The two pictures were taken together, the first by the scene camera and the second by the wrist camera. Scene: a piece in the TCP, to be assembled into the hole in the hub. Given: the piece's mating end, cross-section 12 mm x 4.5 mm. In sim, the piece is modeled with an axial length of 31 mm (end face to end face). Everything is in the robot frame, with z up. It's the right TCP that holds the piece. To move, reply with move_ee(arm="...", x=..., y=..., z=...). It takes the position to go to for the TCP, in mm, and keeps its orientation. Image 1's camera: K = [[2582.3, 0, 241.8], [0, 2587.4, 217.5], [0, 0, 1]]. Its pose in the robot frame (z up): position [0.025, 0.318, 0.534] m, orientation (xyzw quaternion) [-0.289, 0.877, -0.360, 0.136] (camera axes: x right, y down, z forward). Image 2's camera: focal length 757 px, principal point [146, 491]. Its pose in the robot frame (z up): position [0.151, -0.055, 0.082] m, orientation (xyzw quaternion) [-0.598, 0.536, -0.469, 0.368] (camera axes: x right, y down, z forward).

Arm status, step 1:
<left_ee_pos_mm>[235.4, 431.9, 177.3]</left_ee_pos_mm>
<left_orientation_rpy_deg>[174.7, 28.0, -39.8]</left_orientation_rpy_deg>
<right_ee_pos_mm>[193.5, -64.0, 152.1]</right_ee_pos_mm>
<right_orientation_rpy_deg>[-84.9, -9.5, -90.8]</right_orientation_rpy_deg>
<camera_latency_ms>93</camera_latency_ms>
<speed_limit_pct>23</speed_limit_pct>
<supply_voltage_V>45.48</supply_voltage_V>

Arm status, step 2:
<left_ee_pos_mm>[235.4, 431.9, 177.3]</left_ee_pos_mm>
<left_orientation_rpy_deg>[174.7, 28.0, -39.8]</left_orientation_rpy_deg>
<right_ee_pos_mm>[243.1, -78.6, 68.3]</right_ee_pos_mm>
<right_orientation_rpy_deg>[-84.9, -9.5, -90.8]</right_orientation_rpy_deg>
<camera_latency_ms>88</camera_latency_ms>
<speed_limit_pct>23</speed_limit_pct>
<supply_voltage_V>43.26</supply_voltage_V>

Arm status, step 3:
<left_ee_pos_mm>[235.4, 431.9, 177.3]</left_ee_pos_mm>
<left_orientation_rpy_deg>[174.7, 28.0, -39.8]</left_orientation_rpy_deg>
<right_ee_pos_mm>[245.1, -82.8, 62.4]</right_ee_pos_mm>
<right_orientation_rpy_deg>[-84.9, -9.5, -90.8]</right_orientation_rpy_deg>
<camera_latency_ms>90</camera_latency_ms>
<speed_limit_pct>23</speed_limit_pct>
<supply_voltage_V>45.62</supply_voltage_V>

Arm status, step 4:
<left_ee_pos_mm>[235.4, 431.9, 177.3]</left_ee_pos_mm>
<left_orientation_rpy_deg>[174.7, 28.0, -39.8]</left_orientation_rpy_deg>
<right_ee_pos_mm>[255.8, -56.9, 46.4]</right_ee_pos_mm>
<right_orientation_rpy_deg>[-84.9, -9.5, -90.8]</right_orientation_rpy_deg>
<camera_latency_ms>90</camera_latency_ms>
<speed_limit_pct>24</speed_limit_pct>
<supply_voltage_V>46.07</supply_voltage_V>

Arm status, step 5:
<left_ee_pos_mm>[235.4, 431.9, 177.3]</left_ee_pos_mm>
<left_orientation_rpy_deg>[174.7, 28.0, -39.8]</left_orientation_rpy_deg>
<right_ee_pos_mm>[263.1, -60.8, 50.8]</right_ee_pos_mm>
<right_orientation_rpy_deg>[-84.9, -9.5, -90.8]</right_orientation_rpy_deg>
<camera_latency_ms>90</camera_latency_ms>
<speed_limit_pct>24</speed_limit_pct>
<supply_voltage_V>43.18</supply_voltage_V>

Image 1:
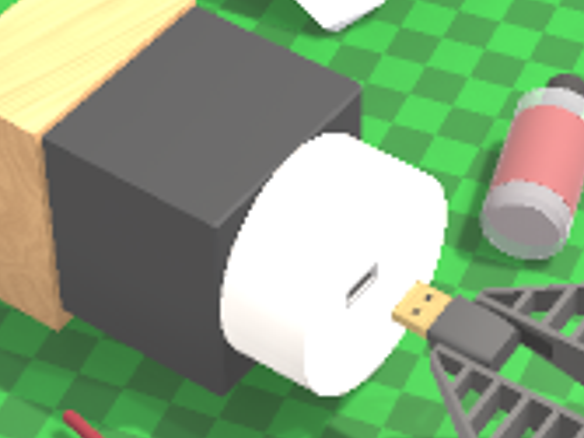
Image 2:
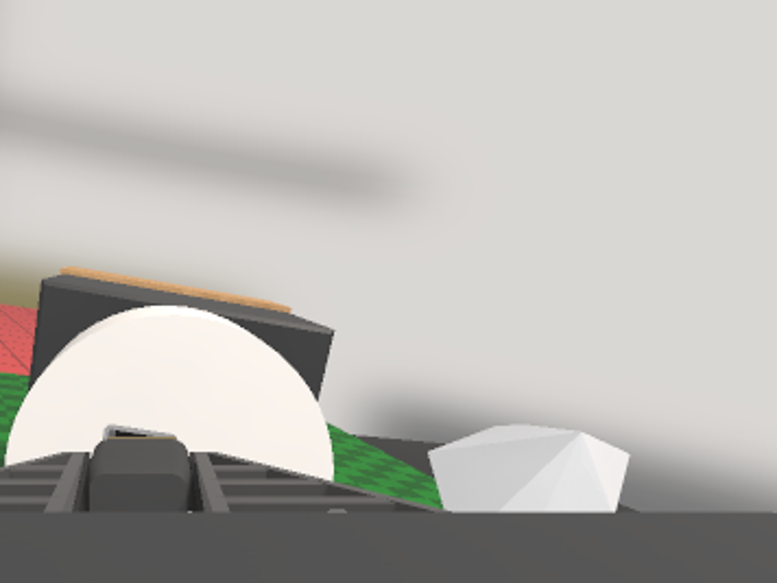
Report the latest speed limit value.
24%

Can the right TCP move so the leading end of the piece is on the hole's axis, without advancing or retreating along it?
move_ee(arm="right", x=263.1, y=-60.9, z=47.8)

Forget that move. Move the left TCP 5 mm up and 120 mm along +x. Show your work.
Now at [235.4, 431.9, 177.3]
Move by [120.0, 0.0, 5.0]
x: 235.4 + 120.0 = 355.4
y: 431.9 + 0.0 = 431.9
z: 177.3 + 5.0 = 182.3
Answer: move_ee(arm="left", x=355.4, y=431.9, z=182.3)
